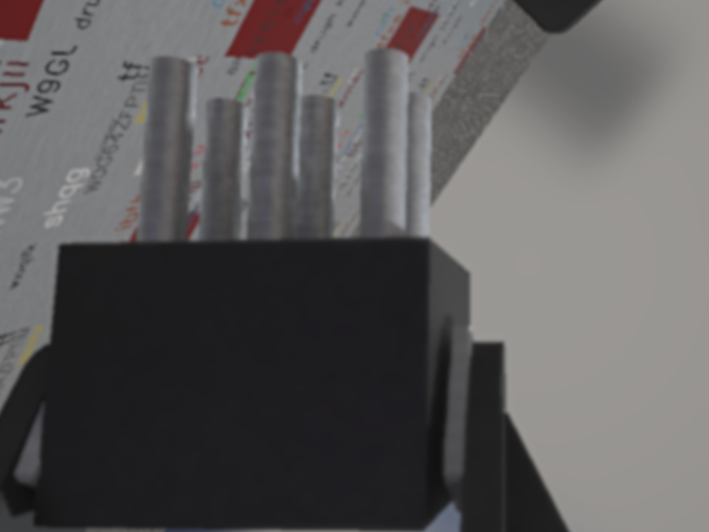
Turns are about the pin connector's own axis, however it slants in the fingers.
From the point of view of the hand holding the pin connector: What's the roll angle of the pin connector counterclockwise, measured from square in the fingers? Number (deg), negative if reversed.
4
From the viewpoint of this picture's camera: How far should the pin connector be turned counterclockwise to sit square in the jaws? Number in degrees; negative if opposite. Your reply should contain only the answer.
-4
